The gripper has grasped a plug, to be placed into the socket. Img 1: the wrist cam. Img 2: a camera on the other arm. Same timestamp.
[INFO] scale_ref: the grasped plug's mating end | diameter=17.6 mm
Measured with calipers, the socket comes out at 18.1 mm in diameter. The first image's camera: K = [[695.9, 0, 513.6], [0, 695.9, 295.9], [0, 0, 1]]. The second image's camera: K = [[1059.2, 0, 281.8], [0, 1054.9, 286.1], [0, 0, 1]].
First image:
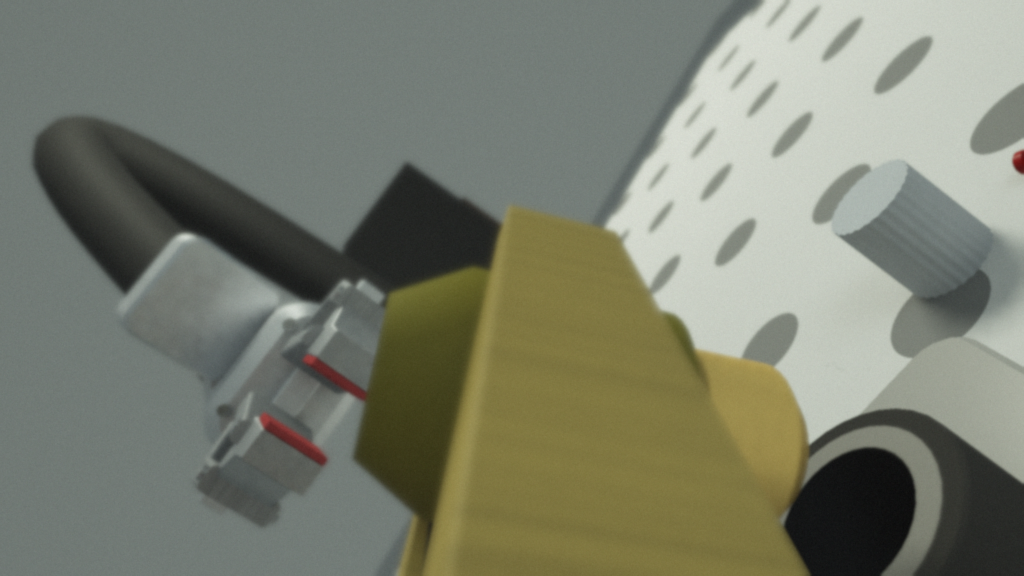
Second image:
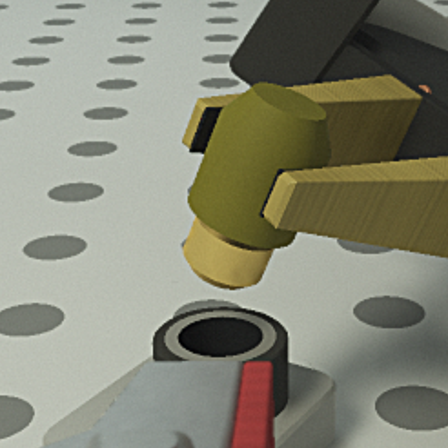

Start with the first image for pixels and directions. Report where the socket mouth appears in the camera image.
(842, 519)
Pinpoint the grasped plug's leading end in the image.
(771, 454)
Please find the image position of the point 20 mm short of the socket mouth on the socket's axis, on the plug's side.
(698, 419)
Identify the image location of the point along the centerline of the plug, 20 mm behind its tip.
(584, 417)
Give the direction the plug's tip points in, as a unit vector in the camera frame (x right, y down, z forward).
[0.96, 0.22, 0.17]
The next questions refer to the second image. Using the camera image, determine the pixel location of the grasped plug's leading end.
(218, 273)
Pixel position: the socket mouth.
(220, 336)
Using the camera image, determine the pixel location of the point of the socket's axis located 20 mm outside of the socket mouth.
(217, 250)
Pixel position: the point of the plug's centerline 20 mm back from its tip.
(252, 191)
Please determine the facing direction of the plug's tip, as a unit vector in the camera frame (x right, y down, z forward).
[-0.37, 0.82, 0.45]
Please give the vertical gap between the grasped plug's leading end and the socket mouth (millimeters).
13
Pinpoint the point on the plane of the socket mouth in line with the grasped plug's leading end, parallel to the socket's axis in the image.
(220, 328)
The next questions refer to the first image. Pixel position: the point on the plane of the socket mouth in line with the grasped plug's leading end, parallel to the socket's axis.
(869, 522)
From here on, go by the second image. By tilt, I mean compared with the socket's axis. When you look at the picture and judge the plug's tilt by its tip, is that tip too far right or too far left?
The tip is too far left.
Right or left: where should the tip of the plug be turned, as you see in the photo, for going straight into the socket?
right
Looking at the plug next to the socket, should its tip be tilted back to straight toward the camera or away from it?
Its tip should be tilted back toward the camera.
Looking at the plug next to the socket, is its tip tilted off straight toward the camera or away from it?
Its tip is tilted off away from the camera.
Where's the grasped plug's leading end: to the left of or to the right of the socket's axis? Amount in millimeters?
0 mm
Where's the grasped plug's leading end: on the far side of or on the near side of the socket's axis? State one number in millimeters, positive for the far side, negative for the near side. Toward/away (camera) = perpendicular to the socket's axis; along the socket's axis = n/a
4
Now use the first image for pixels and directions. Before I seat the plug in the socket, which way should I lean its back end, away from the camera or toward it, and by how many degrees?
Away from the camera, by 4 degrees.
